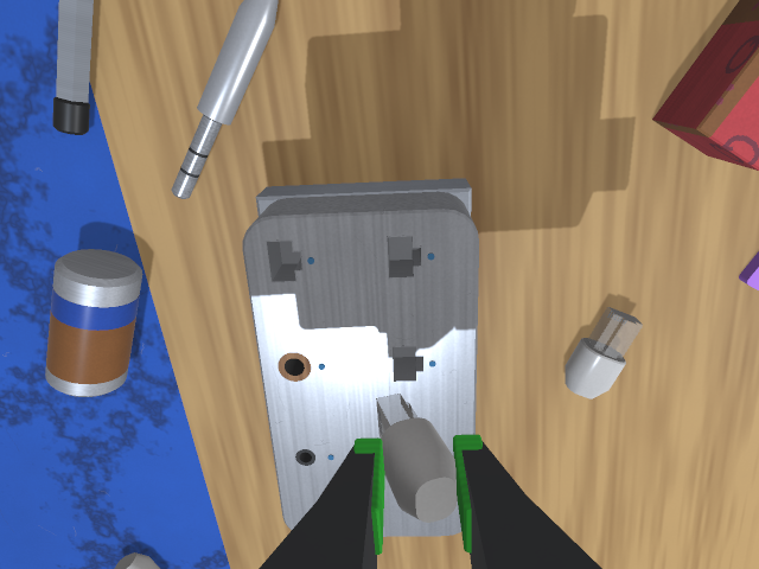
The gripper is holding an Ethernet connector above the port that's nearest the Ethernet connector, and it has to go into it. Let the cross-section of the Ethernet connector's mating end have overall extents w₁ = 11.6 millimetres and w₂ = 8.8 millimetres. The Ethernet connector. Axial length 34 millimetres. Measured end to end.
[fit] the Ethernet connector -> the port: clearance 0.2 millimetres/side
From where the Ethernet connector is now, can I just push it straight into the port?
Not yet. Swing the Ethernet connector's tail end 18° left and 2° to the far side, pivoting on its tip. Move the Ethernet connector 4.3 mm right and 1.2 mm to the near side. Then guide it straight in.
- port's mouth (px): (404, 364)
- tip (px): (389, 414)
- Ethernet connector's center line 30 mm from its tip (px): (430, 488)
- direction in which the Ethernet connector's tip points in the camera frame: [-0.28, -0.32, 0.90]
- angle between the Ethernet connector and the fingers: 18°
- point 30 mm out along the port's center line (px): (405, 424)
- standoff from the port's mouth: 24.0 mm
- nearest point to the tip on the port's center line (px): (405, 410)
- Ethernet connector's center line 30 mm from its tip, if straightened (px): (387, 497)
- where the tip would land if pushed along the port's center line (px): (390, 367)
